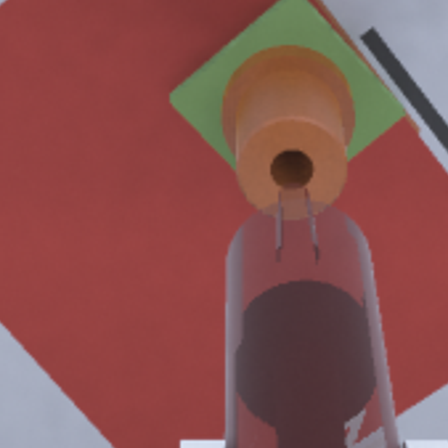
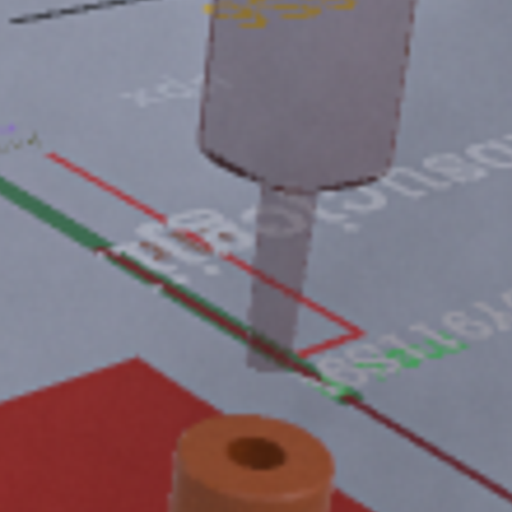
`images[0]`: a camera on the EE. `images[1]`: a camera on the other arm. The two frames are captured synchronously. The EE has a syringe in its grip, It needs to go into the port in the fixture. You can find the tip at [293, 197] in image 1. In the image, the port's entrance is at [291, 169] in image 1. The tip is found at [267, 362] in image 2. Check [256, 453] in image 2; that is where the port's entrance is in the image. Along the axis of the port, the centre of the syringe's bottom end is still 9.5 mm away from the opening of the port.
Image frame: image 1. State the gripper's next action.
It's lined up and straight, so push it straight in.
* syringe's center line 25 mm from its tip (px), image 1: [299, 280]
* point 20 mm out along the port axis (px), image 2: [281, 257]
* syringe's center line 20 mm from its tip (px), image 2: [293, 158]
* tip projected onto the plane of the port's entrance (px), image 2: [256, 453]
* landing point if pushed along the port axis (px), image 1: [291, 169]
